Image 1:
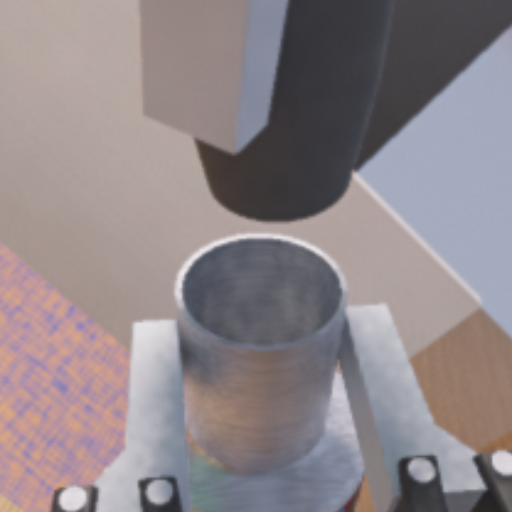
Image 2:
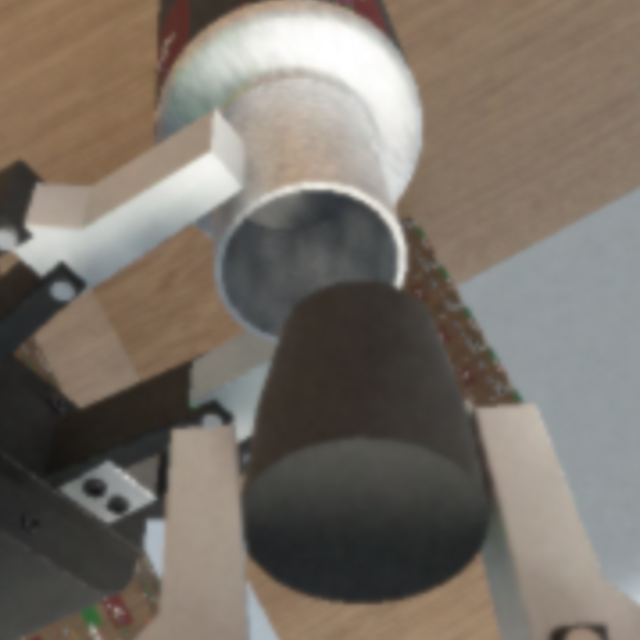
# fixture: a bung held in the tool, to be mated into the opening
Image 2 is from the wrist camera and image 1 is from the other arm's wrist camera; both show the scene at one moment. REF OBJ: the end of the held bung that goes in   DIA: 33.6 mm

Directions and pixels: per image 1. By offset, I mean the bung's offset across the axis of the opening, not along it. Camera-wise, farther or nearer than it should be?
Farther

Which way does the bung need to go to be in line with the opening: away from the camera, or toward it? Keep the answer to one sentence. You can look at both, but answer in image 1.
It needs to go toward the camera.

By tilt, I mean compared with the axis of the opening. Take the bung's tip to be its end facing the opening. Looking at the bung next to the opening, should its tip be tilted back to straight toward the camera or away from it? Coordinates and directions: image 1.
Its tip should be tilted back toward the camera.

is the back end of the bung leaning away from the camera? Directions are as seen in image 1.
no

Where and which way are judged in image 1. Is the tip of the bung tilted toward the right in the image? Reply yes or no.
yes

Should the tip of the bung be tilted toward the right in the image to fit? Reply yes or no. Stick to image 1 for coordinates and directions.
no
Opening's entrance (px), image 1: (261, 286)
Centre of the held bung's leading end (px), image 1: (278, 173)
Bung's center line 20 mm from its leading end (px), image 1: (277, 77)
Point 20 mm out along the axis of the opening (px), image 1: (264, 208)
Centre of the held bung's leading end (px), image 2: (358, 346)
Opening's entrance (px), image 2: (310, 270)
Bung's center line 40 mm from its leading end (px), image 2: (362, 520)
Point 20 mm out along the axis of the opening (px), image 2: (321, 334)
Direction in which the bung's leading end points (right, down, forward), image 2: [0.05, -0.72, 0.70]
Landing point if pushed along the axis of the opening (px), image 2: (342, 267)
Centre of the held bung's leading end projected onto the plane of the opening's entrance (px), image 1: (273, 270)
